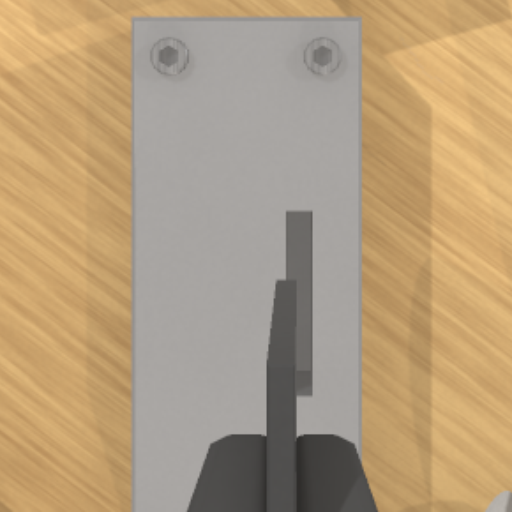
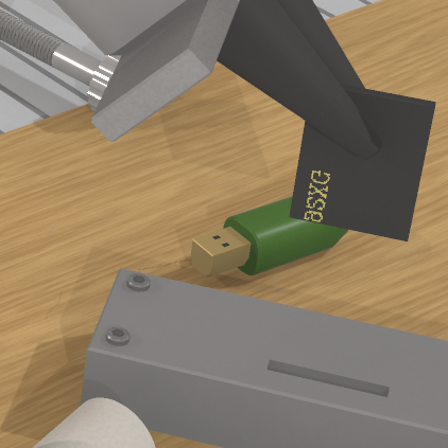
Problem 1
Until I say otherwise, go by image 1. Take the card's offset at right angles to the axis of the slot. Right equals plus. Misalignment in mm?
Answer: -1.6 mm
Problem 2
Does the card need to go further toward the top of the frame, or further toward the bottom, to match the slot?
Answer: Further toward the top
